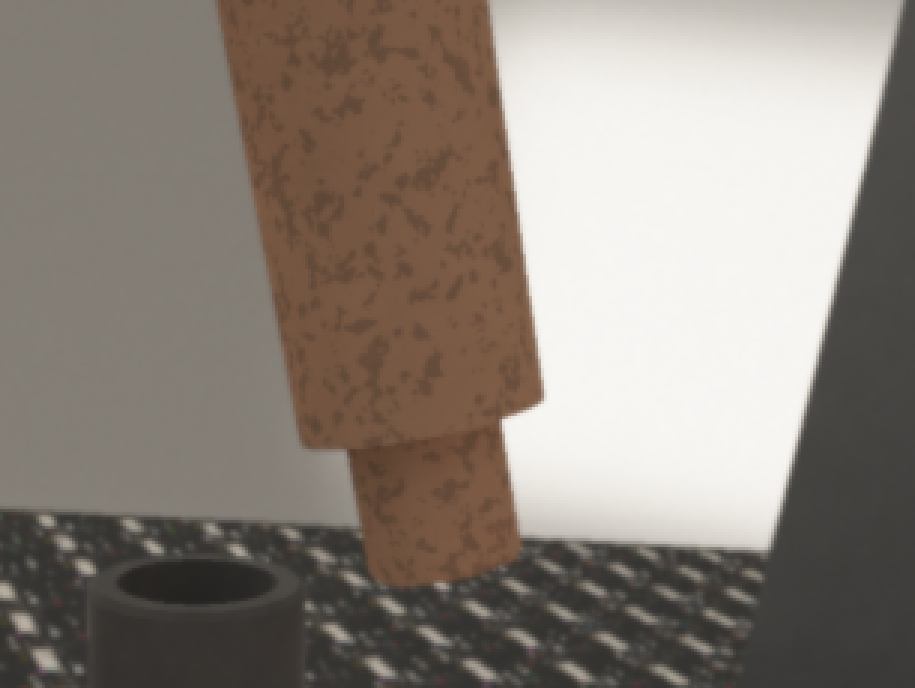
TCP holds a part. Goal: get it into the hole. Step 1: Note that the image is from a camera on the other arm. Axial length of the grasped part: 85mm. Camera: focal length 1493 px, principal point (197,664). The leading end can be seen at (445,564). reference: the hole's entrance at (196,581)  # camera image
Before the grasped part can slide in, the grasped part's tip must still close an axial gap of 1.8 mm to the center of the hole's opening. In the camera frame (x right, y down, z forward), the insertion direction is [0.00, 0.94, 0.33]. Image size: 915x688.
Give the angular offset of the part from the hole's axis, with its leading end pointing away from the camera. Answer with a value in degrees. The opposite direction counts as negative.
-2.8
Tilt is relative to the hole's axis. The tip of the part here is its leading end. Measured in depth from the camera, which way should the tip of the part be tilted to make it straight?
Away from the camera
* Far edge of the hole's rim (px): (203,559)
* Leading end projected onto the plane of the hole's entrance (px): (443,598)
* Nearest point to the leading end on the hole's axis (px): (196,548)
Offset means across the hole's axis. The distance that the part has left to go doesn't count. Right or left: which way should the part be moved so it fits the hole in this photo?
left
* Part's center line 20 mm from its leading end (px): (376,153)
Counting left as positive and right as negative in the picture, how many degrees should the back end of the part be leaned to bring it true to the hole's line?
-12.0°
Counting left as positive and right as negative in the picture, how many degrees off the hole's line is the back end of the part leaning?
12.0°
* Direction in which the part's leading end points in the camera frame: [0.20, 0.94, 0.26]
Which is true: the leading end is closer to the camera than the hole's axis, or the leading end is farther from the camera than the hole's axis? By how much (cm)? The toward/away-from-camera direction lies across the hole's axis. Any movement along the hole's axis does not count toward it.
Closer, 0.2 cm
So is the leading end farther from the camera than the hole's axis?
No
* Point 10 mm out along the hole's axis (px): (196,390)
